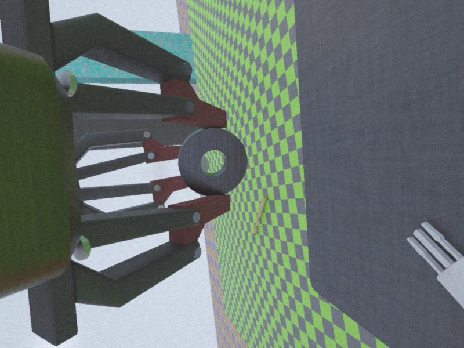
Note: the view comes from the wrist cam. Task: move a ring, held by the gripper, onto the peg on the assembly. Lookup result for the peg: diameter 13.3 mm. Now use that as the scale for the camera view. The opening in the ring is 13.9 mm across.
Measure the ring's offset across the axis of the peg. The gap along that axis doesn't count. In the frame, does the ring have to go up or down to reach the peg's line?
It has to go down in the frame.
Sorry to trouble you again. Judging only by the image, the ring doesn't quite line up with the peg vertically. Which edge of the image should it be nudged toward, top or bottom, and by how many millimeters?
Bottom, 2.5 mm
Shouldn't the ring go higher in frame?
No
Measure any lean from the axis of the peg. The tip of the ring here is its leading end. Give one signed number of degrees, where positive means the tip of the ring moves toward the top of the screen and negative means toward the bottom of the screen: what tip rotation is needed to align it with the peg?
-12
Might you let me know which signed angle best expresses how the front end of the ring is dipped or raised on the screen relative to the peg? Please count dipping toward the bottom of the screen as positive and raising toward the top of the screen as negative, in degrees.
-12°
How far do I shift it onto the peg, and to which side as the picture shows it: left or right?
3.0 mm to the left
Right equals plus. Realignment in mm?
-3.0 mm
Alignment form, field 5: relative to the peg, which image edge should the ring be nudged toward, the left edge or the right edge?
Left edge
